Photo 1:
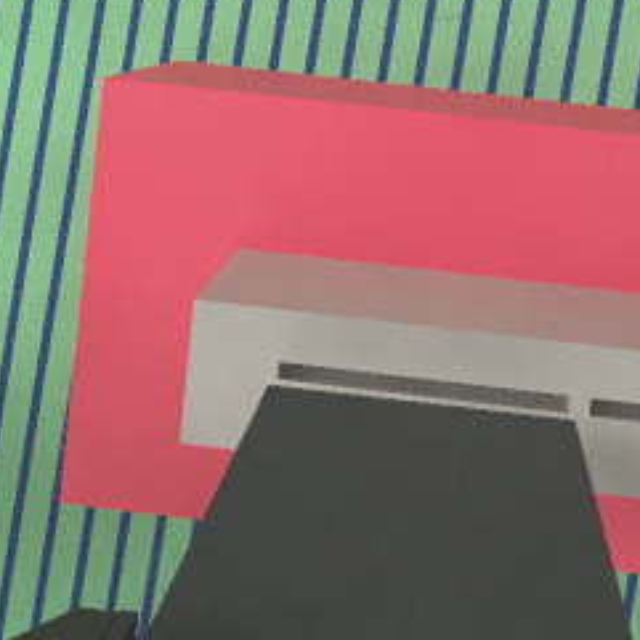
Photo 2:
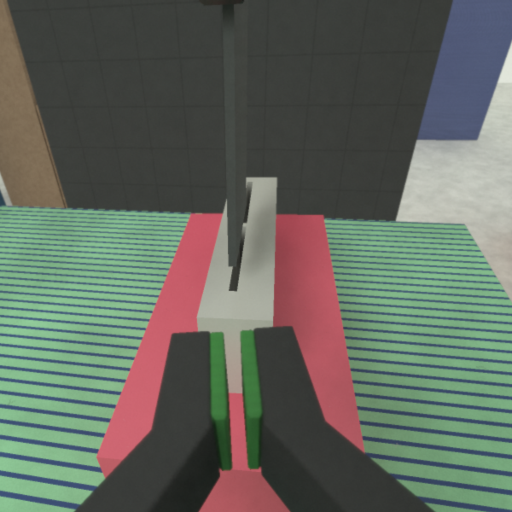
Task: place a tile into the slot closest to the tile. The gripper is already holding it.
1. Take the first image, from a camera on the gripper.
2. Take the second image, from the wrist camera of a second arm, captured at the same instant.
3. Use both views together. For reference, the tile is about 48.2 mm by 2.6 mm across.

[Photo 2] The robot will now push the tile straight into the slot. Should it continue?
Yes. It's lined up and straight, so push it straight in.
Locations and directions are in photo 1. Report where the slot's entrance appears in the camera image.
(423, 387)
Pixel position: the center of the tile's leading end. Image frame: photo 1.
(420, 409)
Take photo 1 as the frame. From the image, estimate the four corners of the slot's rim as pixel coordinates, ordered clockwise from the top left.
(278, 361), (570, 395), (569, 413), (277, 379)
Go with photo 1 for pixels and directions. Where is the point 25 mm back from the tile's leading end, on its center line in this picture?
(412, 484)
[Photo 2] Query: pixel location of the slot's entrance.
(238, 255)
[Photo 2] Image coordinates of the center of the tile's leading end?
(238, 232)
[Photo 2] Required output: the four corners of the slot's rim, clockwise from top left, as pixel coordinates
(239, 226), (246, 226), (237, 291), (228, 290)
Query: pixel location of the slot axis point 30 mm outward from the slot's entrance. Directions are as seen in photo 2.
(237, 177)
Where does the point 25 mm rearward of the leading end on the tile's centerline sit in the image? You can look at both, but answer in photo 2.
(237, 164)
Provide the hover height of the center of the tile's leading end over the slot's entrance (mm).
9.5
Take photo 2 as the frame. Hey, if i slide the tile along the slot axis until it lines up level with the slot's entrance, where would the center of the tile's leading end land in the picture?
(238, 255)
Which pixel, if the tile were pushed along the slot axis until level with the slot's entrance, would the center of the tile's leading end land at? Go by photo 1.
(422, 387)
